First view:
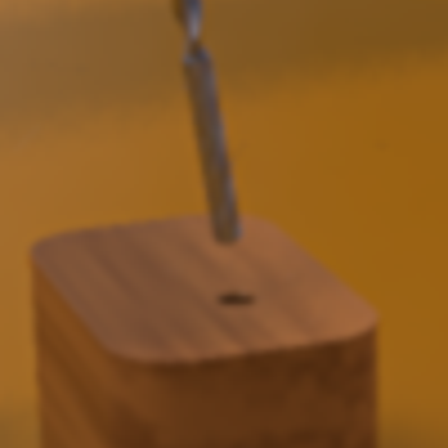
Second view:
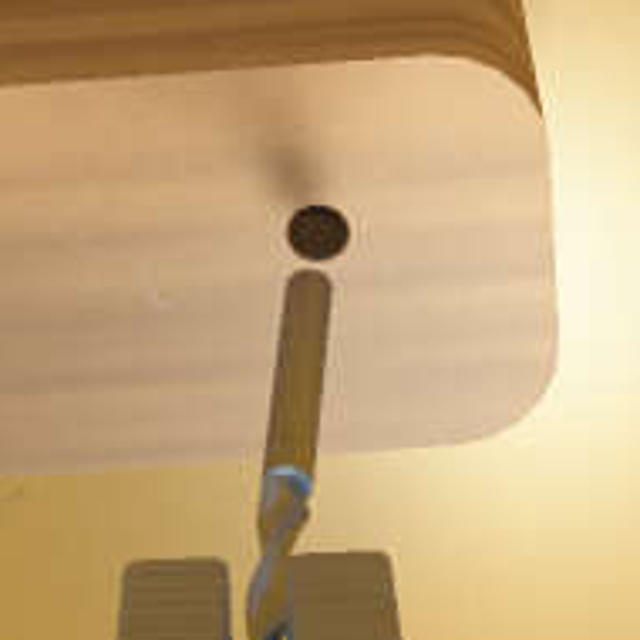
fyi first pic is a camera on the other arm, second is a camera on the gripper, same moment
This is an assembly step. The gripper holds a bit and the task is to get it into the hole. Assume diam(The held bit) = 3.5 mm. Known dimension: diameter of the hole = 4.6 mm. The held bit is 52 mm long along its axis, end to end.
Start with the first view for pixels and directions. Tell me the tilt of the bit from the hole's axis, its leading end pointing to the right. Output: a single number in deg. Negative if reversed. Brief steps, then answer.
Leading end at (228, 240)
20 mm back along its center line: (200, 83)
If it were straight, that would be at (223, 81)
The difference has a component of 23.2 px to the left
At about 8.4 px/mm, that's 23.2 / 8.4 = 2.8 mm
Its back end leans asin(2.8 / 20) = 8° that way, so its leading end points to the right
=> 8
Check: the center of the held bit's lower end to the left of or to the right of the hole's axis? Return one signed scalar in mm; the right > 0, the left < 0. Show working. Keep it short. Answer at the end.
Leading end at (228, 240), hole at (236, 298)
Gap along the axis ≈ 7.4 mm
Pushed straight in, it lands at (230, 297)
Its miss has a component of 6.1 px to the left
Scale that way ≈ 8.18 px/mm
Offset = 6.1 / 8.18 = 0.7 mm
=> -0.7
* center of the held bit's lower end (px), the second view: (309, 285)
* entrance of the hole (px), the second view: (318, 233)
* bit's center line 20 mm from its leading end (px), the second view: (290, 457)
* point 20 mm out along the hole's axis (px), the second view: (314, 361)
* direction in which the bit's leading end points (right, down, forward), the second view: [0.03, -0.51, 0.86]
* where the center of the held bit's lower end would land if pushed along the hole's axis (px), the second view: (310, 240)
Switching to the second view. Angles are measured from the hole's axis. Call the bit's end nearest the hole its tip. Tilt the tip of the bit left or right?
Left
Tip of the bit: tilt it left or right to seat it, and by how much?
Left by 3°
